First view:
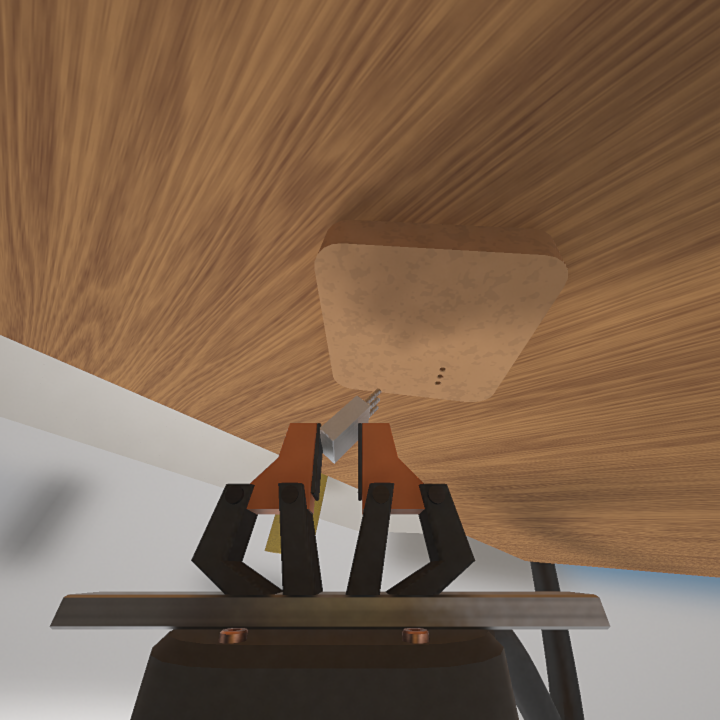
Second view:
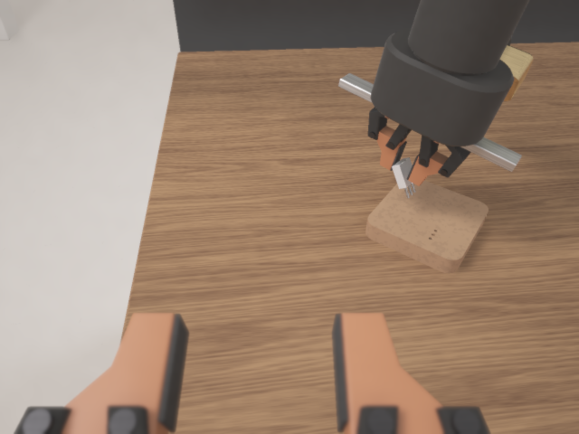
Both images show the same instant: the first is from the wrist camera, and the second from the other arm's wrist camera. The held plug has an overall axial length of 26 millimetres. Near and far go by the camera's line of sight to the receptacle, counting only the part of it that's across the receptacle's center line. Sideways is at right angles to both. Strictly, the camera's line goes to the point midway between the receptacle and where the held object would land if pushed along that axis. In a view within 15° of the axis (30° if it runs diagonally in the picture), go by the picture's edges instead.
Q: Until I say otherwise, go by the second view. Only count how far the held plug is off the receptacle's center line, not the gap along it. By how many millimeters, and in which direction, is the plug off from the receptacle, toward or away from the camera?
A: 13.8 mm away from the camera

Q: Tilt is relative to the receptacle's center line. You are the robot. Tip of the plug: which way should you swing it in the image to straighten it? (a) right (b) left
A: b

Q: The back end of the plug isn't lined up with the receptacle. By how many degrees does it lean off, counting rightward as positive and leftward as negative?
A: -30°

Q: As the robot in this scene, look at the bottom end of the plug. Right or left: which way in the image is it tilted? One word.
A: right

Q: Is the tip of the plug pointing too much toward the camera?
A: Yes

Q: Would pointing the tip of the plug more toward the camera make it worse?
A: Yes

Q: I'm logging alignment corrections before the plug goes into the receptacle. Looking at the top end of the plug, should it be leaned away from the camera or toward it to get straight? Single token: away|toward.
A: toward

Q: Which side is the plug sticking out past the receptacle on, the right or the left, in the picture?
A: left

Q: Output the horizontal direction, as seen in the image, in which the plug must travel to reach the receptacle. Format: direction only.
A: right
